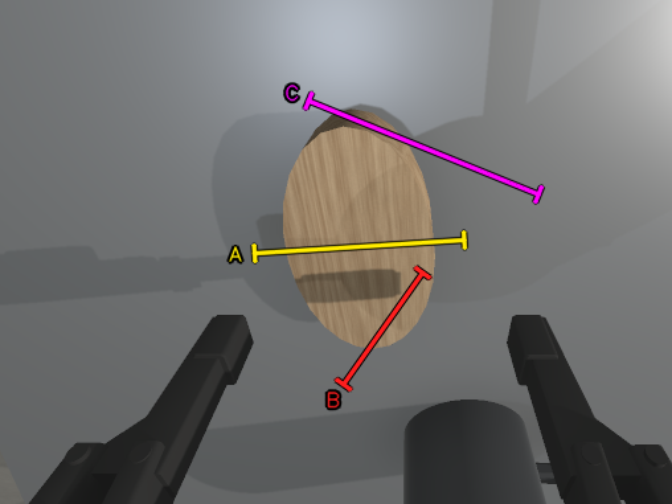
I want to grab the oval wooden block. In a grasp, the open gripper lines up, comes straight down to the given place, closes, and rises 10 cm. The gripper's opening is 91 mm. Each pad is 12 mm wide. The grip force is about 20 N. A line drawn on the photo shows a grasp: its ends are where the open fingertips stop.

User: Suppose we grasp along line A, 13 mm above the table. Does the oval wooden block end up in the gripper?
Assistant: Yes.
